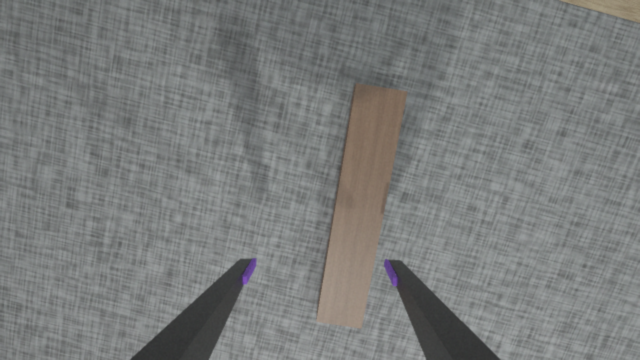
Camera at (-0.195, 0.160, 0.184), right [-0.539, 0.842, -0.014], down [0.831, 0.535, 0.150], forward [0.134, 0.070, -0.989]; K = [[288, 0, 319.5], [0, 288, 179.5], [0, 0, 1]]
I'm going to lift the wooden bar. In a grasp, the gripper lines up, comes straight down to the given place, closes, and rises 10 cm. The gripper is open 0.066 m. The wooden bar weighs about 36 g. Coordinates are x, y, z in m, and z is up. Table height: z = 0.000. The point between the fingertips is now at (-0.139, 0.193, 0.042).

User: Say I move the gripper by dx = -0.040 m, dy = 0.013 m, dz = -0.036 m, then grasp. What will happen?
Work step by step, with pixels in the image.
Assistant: Open fingertips: (319, 196) and (425, 197)
Their height above the table: 0.007 m
Way in: clear.
The fingers overlap it by 0.007 m from their tips.
Width at the pads: 0.030 m
Once gripped, the pads press on it about 10° from head-on.
Weight: about 36 g
Center of mass: (357, 211), 0.009 m horizontally from the middle of where it's gripped
The pads can hold that.
Answer: It's held firmly, and lifts cleanly.

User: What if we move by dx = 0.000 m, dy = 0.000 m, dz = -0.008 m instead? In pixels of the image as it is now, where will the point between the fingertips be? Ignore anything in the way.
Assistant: (320, 255)
